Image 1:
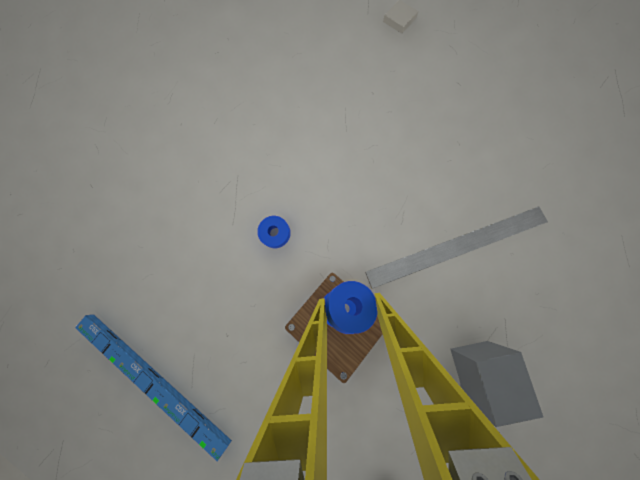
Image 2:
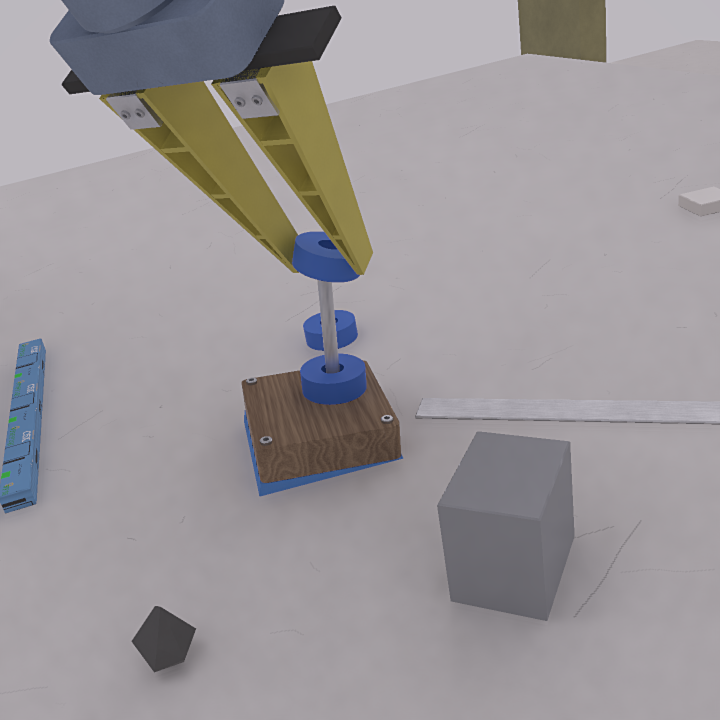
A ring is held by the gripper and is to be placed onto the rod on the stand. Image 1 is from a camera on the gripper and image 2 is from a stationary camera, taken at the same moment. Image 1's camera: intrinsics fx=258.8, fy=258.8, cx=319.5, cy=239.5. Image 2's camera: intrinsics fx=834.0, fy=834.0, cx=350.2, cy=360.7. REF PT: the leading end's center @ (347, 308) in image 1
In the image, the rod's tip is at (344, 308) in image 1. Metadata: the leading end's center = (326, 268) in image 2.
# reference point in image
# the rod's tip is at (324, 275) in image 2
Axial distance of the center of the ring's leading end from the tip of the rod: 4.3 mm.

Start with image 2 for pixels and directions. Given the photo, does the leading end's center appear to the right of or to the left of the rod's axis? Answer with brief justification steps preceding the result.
Leading end at (326, 268), rod at (324, 275)
Gap along the axis ≈ 4.3 mm
Pushed straight on, it lands at (327, 276)
Its miss has a component of 3.2 px to the right
Scale that way ≈ 2.03 px/mm
Offset = 3.2 / 2.03 = 1.6 mm
Final answer: Right

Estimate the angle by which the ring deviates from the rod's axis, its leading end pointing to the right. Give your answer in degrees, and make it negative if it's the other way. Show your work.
Leading end at (326, 268)
10 mm back along its center line: (329, 249)
If it were straight, that would be at (324, 248)
The difference has a component of 4.8 px to the right
At about 2.07 px/mm, that's 4.8 / 2.07 = 2.3 mm
Its back end leans asin(2.3 / 10) = 13° that way, so its leading end points to the left
Final answer: -13

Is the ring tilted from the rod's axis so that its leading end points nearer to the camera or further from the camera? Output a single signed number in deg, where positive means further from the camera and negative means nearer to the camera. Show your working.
If it were straight, the ring would be seen about 70° from end-on
It's seen about 68° from end-on
Its back end leans 70 - 68 = 2° nearer to the camera, so its leading end points further from the camera
Final answer: 2

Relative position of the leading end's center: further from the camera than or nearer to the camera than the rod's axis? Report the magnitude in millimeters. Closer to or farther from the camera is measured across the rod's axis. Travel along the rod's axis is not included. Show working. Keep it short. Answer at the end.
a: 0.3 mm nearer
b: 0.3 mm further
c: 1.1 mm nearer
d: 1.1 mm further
Leading end at (326, 268), rod at (324, 275)
Gap along the axis ≈ 4.3 mm
Pushed straight on, it lands at (327, 276)
Its miss has a component of 0.8 px nearer to the camera
Scale that way ≈ 0.73 px/mm
Offset = 0.8 / 0.73 = 1.1 mm
Final answer: c
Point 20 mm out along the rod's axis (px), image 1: (347, 308)
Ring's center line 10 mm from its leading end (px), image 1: (352, 306)
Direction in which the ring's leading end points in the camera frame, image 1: [-0.21, 0.36, 0.91]
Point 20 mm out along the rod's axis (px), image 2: (320, 236)
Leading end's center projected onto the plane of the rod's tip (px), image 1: (347, 308)

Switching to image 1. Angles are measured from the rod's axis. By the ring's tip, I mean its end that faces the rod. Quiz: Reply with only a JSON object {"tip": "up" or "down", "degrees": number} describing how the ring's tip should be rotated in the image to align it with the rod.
{"tip": "up", "degrees": 7}

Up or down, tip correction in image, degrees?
Up 7°
